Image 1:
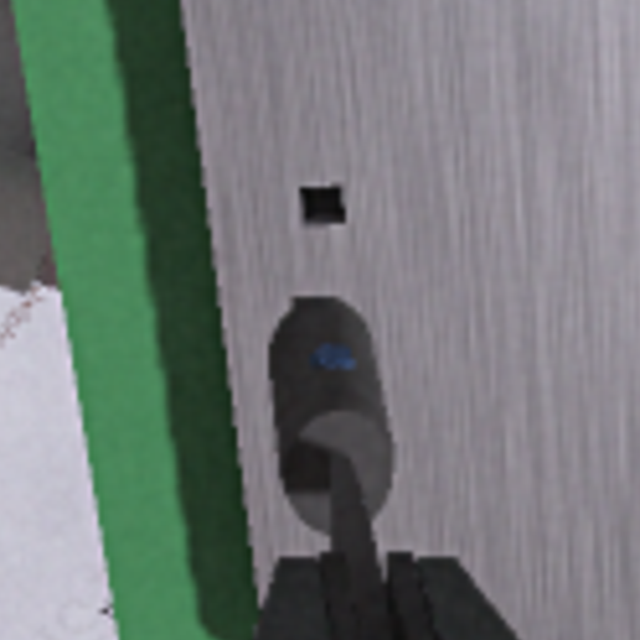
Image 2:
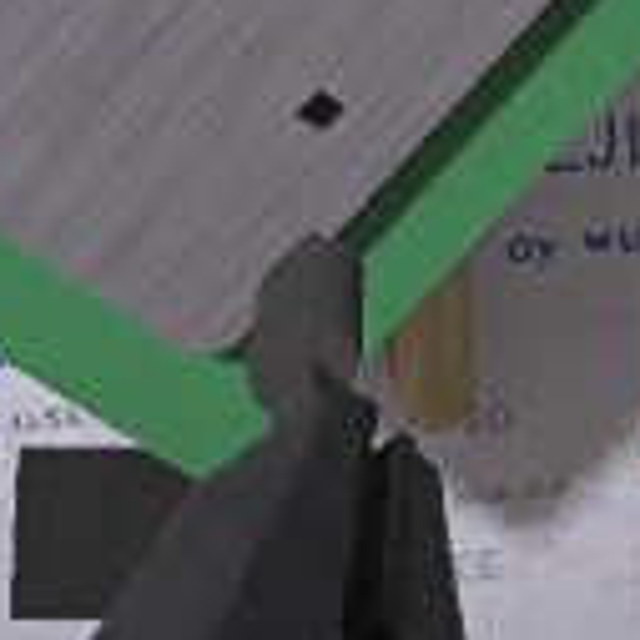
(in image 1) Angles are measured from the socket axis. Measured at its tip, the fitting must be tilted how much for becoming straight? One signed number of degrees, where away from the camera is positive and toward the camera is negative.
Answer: -2.6°
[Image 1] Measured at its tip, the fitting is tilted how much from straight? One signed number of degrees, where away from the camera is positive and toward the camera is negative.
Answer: +2.6°
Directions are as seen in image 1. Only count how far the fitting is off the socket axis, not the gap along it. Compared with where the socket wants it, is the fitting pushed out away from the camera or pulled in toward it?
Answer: Pulled in
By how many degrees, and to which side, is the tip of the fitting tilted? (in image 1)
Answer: 5.0° to the left
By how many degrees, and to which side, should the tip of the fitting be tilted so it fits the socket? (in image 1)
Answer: 5.0° to the right
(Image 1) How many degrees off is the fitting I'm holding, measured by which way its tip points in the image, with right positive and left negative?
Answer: -5.0°
